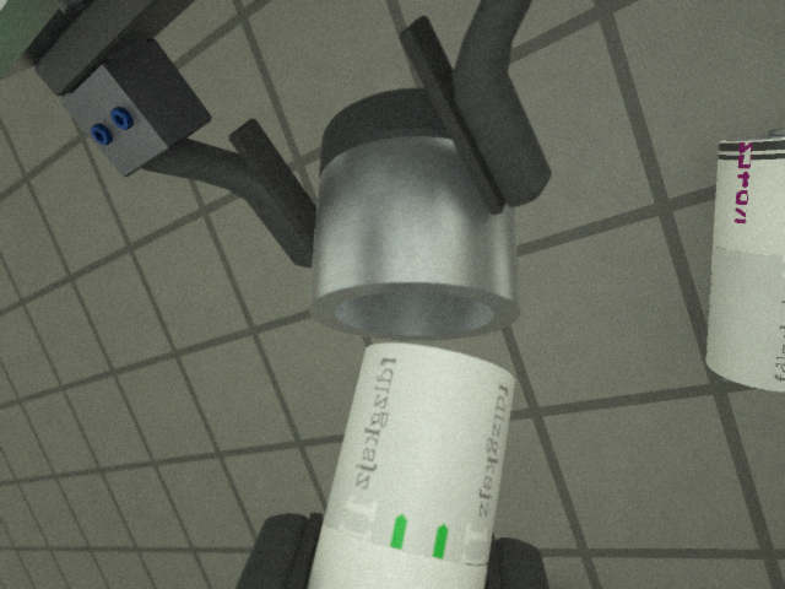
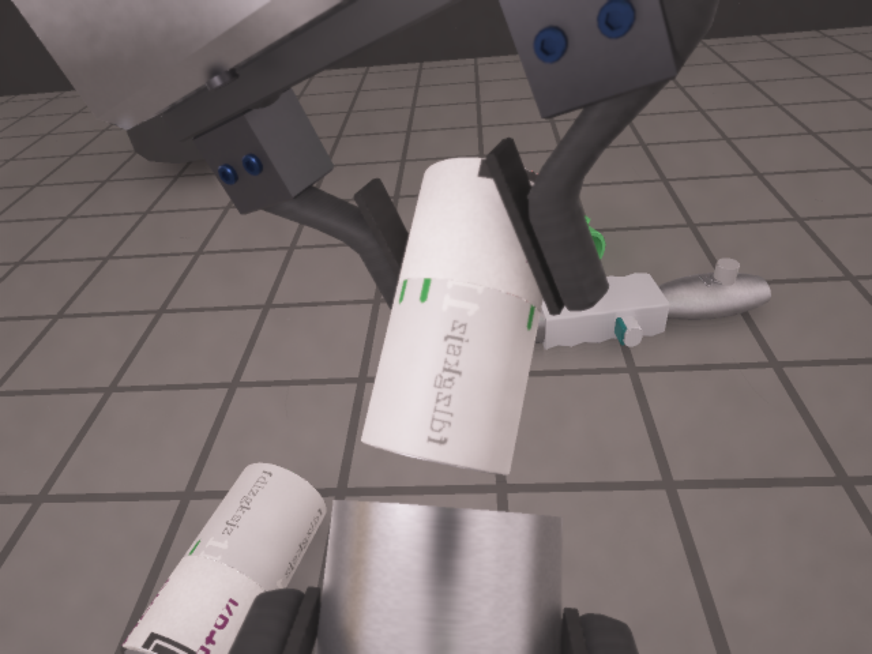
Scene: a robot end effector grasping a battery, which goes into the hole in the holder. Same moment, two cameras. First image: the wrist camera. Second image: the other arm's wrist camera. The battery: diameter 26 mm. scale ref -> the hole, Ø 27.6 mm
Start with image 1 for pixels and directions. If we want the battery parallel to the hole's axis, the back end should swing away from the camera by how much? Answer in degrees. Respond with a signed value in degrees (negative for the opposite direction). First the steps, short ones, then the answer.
If it were straight, the battery would be seen about 79° from end-on
It's seen about 78° from end-on
Its back end leans 79 - 78 = 1° towards the camera, so its tip points away from the camera
=> 1

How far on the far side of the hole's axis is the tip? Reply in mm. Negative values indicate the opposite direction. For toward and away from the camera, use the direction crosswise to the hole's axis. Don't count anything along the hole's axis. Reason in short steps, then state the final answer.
Image 1: tip at (439, 364), hole at (413, 316)
Image 2: tip at (434, 458), hole at (447, 508)
Let g be the gap along the axis, d the offset away from image 1's camera, and s the offset to the right in image 1
s ≈ 4.5 mm
In image 1 it looks 8.2 mm out along the axis: 0.96 g + 0.27 d - 0.01 s = 8.2
In image 2 it looks -2.7 mm across the axis (right is positive): 0.58 d - 0.82 s = -2.7
Solving: g = 8.1 mm, d = 1.7 mm
=> 1.7

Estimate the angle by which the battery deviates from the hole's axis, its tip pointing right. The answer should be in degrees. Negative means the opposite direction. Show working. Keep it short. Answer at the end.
Tip at (439, 364)
30 mm back along its center line: (402, 551)
If it were straight, that would be at (439, 556)
The difference has a component of 37.4 px left
At about 6.46 px/mm, that's 37.4 / 6.46 = 5.8 mm
Its back end leans asin(5.8 / 30) = 11° that way, so its tip points right
=> 11
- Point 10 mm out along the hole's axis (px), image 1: (412, 373)
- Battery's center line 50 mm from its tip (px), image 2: (492, 190)
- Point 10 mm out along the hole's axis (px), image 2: (451, 446)
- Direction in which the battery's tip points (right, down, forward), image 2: [-0.21, 0.96, -0.17]
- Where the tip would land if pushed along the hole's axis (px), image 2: (430, 507)
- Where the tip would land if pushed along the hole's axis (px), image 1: (439, 319)
